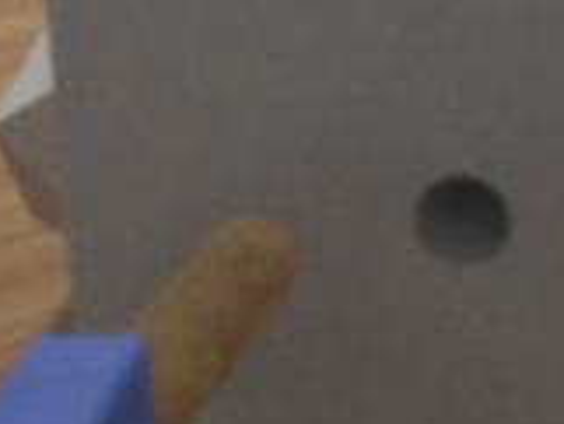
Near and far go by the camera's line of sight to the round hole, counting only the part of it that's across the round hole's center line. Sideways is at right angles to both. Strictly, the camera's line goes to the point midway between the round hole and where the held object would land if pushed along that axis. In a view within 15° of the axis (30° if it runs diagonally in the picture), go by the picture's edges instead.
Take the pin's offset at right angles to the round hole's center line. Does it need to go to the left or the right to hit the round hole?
right

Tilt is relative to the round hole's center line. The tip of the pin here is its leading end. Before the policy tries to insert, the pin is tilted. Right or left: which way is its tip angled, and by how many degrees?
Right, 4 degrees

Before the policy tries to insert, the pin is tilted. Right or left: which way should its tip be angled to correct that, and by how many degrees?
Left, 4 degrees

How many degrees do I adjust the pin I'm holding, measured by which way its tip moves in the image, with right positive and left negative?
-4°

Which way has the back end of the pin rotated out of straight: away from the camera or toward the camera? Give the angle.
Away from the camera, 6°

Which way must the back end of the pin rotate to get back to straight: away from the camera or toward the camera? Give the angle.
Toward the camera, 6°
